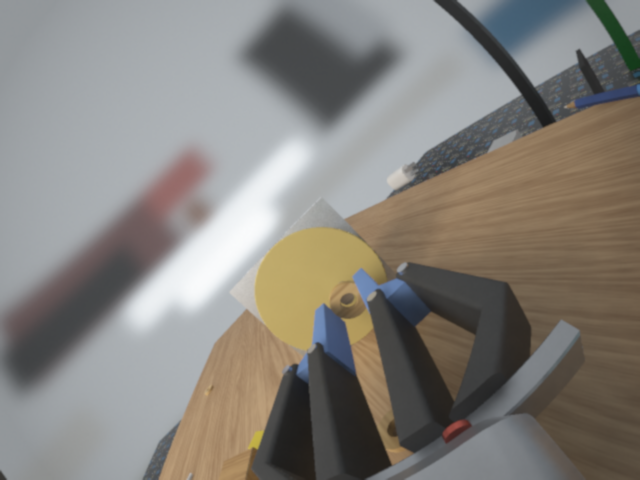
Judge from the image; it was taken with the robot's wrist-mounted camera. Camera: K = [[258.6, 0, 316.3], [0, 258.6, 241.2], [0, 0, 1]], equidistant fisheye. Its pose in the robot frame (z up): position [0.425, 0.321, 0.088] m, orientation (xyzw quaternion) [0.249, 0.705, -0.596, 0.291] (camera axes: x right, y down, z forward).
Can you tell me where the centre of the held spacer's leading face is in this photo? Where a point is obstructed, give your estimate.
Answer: (348, 298)

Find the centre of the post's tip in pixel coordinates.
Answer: (346, 297)

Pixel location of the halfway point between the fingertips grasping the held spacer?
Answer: (348, 300)

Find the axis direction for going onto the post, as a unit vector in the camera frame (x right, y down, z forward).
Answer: [-0.01, -0.16, 0.99]

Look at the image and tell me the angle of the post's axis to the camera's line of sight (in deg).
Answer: 23

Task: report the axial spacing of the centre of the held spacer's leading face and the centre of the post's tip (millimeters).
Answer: 2.1

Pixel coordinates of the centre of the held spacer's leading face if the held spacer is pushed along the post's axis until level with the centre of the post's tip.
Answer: (347, 297)

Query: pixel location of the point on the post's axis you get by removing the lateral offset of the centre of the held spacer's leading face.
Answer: (347, 299)

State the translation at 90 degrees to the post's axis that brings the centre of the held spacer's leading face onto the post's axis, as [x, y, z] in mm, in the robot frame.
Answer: [0.6, 0.0, -0.1]

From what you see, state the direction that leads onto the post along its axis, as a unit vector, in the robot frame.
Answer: [0.00, -1.00, 0.00]

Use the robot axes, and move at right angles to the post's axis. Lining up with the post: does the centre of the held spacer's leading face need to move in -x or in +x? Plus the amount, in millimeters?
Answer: 0.6 mm +x

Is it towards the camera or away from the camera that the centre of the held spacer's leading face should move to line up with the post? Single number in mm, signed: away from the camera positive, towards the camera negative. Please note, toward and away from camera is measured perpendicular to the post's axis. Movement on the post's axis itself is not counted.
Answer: +0.4

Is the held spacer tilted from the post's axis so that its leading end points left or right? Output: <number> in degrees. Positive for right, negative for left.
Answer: 0
